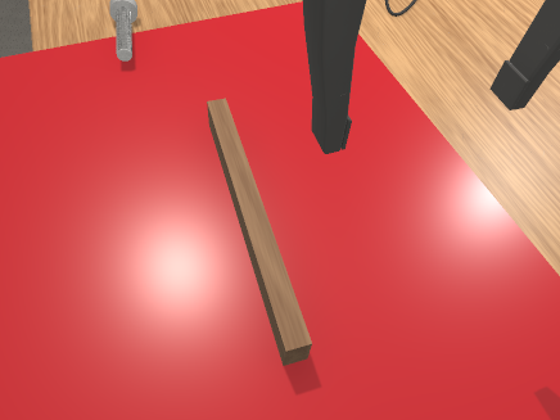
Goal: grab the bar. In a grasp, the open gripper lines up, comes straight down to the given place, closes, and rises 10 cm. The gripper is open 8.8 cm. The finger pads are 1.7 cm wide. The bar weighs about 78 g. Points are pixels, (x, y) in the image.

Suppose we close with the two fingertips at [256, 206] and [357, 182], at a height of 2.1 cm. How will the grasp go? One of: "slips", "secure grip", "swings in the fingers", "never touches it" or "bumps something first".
bumps something first
